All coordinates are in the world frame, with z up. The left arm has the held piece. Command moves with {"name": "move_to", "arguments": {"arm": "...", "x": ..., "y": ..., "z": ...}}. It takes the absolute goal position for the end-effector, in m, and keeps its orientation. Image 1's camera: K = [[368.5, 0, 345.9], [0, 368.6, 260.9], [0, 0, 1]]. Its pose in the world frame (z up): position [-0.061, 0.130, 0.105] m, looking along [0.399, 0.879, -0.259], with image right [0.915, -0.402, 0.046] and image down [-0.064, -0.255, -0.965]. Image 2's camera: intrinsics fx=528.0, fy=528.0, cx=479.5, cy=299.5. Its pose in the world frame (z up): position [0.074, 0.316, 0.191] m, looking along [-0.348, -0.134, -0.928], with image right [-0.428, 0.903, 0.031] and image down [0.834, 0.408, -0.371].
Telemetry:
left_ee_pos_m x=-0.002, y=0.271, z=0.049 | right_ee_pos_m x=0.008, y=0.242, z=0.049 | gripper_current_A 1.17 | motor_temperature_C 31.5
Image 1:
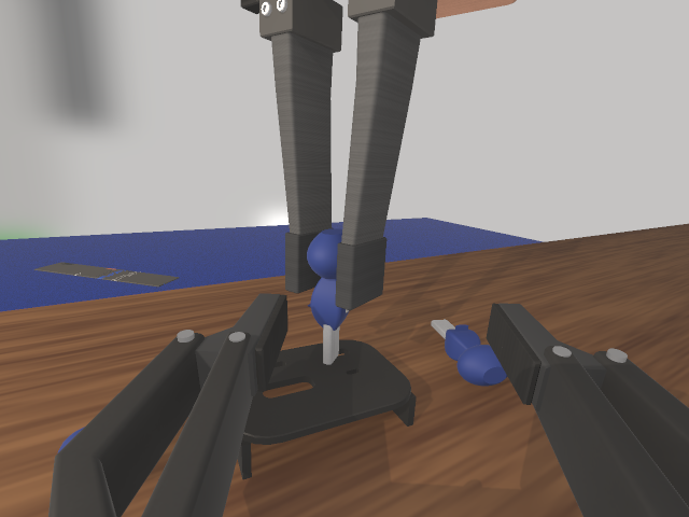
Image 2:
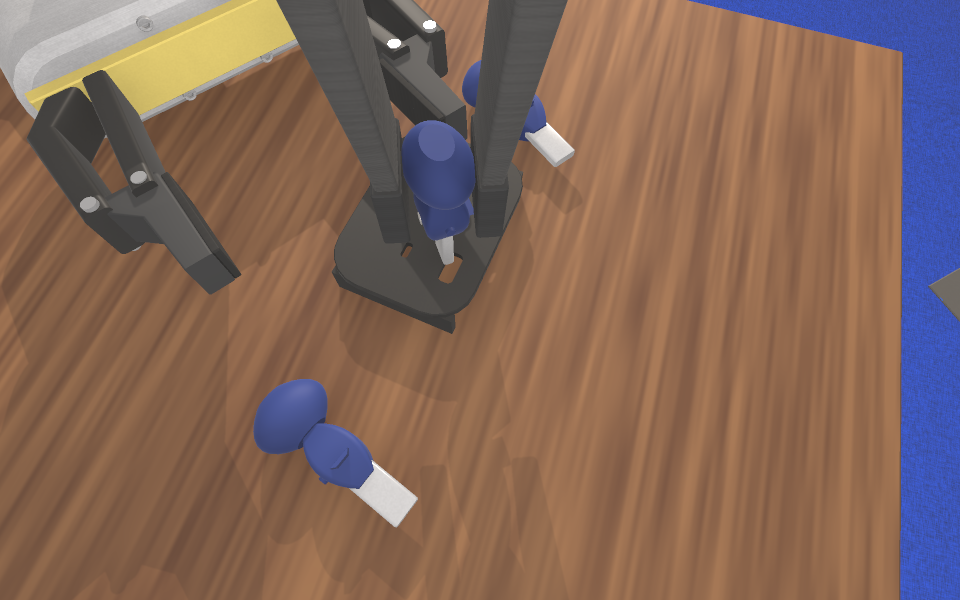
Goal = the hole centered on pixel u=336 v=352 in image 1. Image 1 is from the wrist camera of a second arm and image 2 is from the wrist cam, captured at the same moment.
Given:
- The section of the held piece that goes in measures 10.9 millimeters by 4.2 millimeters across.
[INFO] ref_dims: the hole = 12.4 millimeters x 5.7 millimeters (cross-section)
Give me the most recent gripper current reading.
1.17 A
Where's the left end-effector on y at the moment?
0.271
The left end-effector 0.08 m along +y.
{"name": "move_to", "arguments": {"arm": "left", "x": -0.002, "y": 0.351, "z": 0.049}}
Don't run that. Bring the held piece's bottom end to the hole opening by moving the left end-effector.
{"name": "move_to", "arguments": {"arm": "left", "x": 0.003, "y": 0.276, "z": 0.049}}
